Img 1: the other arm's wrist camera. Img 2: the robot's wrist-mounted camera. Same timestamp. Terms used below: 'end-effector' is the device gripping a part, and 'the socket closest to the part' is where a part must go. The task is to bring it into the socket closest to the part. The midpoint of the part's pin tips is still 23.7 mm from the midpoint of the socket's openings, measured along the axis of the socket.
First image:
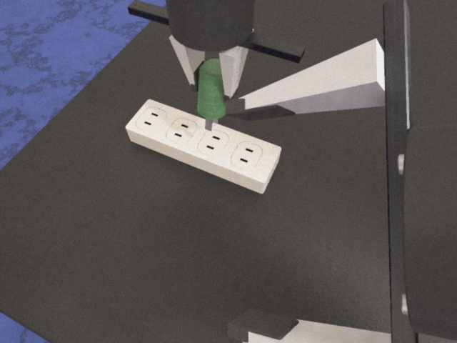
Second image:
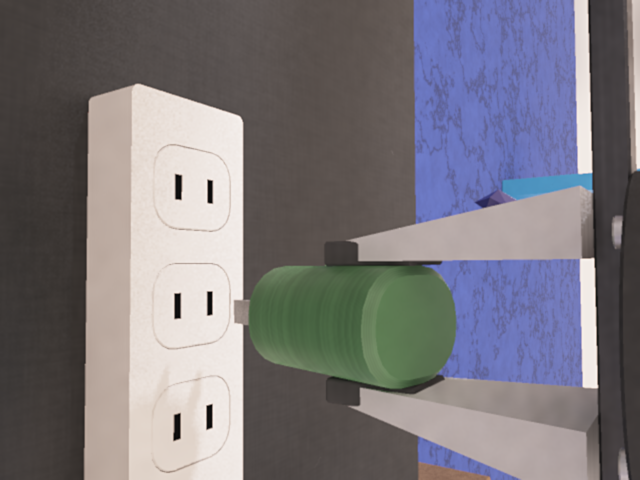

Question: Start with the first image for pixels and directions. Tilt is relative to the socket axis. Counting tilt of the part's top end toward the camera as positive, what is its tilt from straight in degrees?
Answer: -12.8°
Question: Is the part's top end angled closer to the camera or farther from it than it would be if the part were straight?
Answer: It's angled farther from the camera.
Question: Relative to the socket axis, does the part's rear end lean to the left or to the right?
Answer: right
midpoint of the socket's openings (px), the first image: (213, 142)
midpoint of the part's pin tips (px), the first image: (211, 126)
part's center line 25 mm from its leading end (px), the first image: (213, 102)
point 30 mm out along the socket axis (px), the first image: (212, 121)
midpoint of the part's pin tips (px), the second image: (254, 309)
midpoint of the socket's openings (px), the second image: (194, 304)
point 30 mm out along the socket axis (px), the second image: (271, 308)
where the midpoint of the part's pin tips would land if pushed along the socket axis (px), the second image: (195, 306)
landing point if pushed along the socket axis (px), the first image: (212, 142)
